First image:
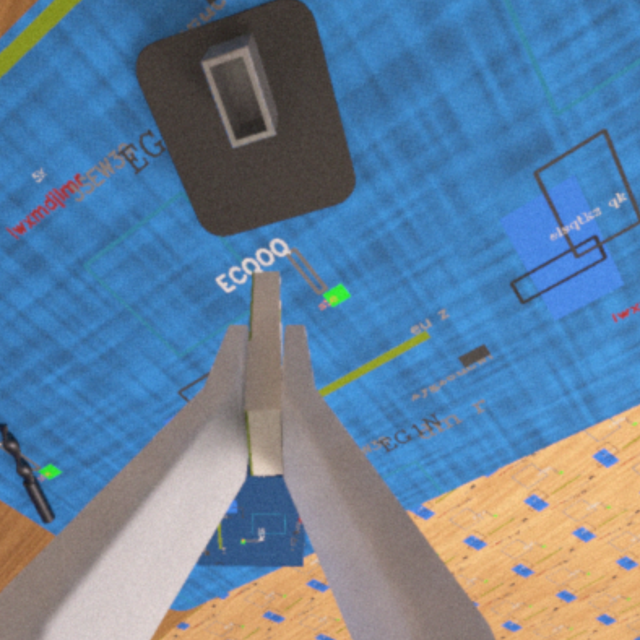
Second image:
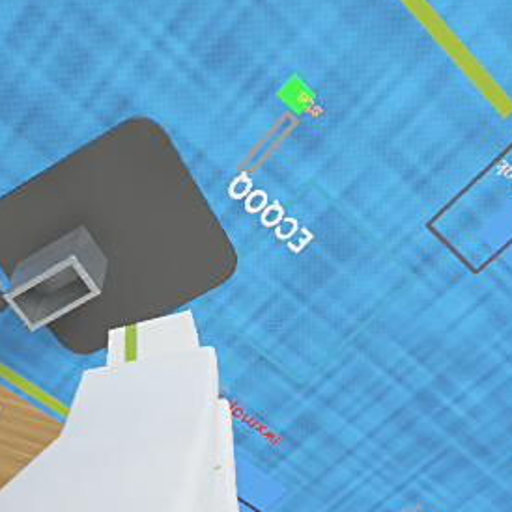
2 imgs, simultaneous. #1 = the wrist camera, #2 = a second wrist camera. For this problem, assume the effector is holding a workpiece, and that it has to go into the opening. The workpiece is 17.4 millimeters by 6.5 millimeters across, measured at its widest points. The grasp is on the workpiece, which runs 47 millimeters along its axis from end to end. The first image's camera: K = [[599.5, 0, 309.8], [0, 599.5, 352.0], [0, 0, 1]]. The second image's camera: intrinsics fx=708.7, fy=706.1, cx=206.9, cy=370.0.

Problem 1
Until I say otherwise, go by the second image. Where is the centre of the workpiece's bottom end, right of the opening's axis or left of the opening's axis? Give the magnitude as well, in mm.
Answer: 25.9 mm right
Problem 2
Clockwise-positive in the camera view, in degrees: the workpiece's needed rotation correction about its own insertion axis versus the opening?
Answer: -17°
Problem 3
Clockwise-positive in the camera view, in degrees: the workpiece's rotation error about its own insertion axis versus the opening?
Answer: 17°
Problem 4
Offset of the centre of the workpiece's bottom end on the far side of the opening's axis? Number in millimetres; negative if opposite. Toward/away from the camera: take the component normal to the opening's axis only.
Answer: -23.6
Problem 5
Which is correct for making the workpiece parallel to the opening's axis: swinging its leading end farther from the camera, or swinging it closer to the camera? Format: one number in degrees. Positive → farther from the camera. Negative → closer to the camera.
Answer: -3
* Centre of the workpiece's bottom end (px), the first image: (267, 301)
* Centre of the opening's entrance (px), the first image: (239, 100)
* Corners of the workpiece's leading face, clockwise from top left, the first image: (252, 271), (279, 270), (281, 329), (256, 330)
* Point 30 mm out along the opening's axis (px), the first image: (230, 129)
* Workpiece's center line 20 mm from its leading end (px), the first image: (266, 352)
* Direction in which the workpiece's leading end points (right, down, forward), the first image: [-0.05, -0.62, 0.78]
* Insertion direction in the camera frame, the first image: [-0.02, -0.58, 0.81]
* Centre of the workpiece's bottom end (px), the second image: (153, 333)
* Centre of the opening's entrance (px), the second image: (51, 295)
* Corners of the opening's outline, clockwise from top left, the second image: (11, 298), (71, 263), (91, 291), (32, 325)
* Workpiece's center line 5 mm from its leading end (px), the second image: (154, 343)
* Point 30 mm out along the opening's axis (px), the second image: (34, 345)
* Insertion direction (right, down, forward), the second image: [-0.04, -0.51, 0.86]
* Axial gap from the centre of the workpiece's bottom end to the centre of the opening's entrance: 55.5 mm
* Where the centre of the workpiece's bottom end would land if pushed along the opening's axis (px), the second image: (157, 240)
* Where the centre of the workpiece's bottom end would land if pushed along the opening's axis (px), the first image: (273, 212)
